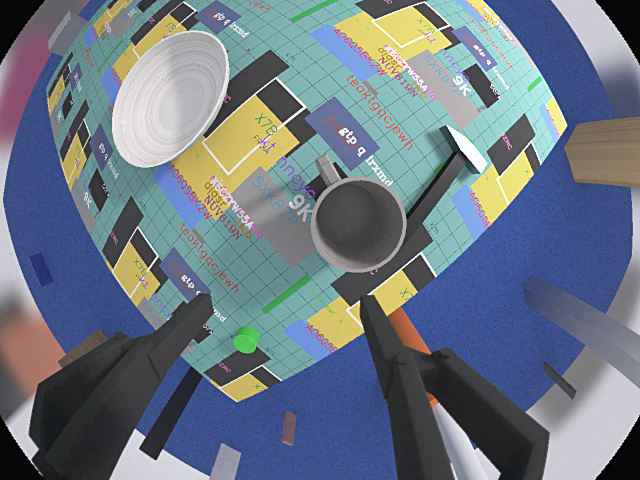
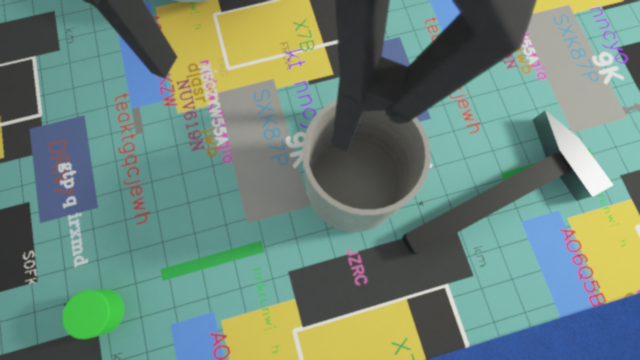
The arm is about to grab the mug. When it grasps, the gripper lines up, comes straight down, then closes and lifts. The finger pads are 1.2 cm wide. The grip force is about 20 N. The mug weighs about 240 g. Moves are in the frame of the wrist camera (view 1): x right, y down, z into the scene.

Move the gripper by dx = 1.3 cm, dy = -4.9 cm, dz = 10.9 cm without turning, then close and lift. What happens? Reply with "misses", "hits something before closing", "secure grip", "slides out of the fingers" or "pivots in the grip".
secure grip

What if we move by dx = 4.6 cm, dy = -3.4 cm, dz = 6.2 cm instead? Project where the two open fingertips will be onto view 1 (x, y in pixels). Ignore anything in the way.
[301, 242] and [402, 240]

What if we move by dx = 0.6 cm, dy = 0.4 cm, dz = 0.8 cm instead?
[228, 308] and [368, 308]
